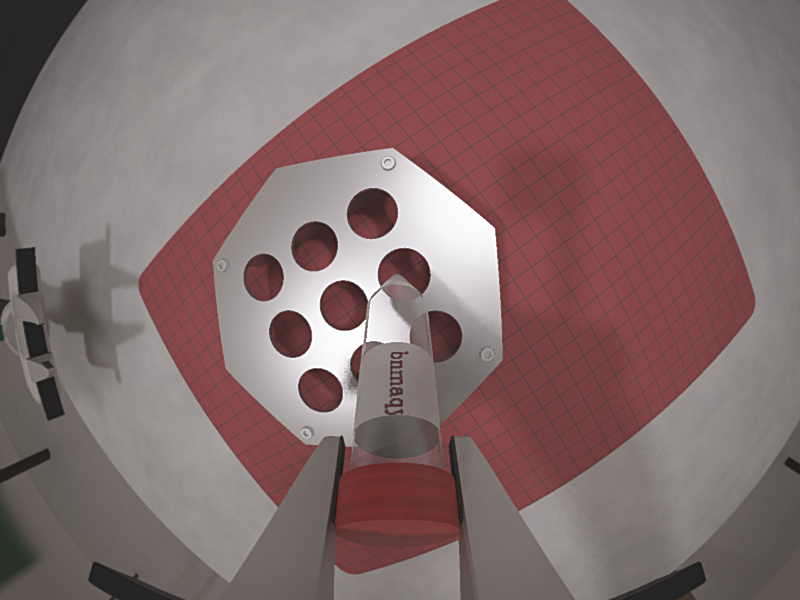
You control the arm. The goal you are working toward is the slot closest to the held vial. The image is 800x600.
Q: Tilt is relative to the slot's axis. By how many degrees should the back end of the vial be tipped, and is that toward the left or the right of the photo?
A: 6°, toward the left.
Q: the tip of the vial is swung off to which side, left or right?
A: left
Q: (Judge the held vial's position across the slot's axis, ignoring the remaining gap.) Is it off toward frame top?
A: No
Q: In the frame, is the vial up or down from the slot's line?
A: It's down from the line in the frame.
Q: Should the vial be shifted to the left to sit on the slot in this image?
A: No
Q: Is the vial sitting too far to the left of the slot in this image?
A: Yes
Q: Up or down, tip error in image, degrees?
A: Up 31°
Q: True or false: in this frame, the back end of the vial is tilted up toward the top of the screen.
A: False
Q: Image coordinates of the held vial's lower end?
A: (397, 280)
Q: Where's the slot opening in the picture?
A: (403, 274)
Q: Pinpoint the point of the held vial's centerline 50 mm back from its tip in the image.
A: (397, 370)
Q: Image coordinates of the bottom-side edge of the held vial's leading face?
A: (397, 285)
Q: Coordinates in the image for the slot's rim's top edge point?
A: (403, 247)
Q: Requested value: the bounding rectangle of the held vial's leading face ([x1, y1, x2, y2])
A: [390, 274, 403, 285]
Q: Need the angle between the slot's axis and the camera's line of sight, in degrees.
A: 6 degrees
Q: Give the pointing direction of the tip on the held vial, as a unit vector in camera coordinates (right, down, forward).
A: [0.00, -0.58, 0.82]
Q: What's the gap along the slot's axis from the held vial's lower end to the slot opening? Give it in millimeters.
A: Unclear when looking along the axis: about 0 to 15 mm. A side view would settle it.
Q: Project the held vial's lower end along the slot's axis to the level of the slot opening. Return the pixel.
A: (398, 279)
